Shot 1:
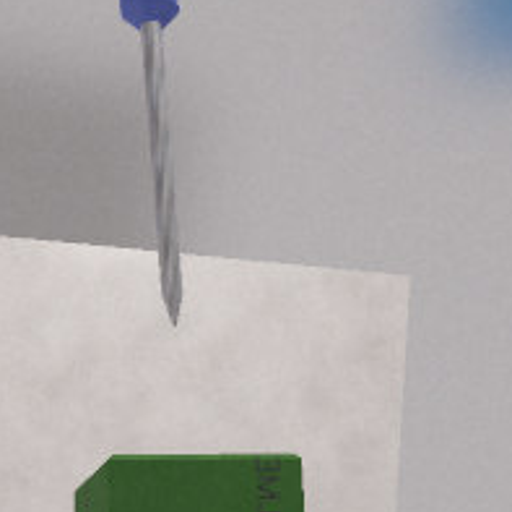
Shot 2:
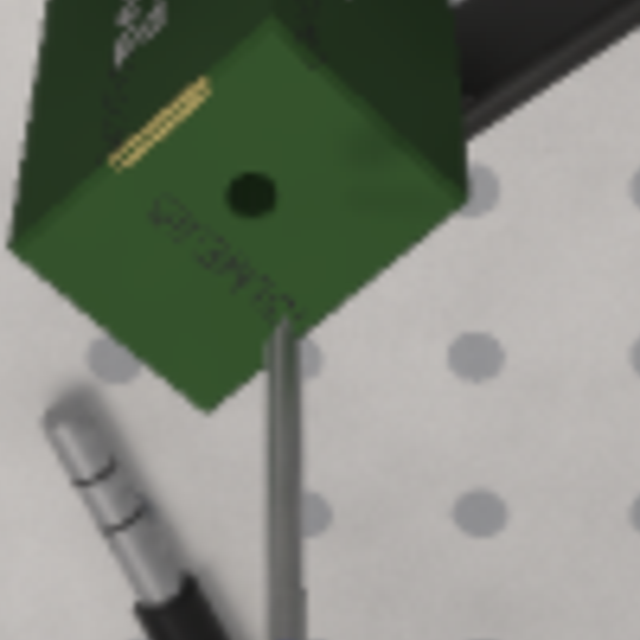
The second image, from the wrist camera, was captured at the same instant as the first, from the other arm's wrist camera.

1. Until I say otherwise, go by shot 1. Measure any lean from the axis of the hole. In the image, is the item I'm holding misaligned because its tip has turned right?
Yes
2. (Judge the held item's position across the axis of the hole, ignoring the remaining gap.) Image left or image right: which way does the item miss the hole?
Image left
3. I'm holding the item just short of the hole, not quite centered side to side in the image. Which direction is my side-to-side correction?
Rightward.
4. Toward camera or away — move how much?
1.8 mm away from the camera.
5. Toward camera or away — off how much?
1.8 mm toward the camera.
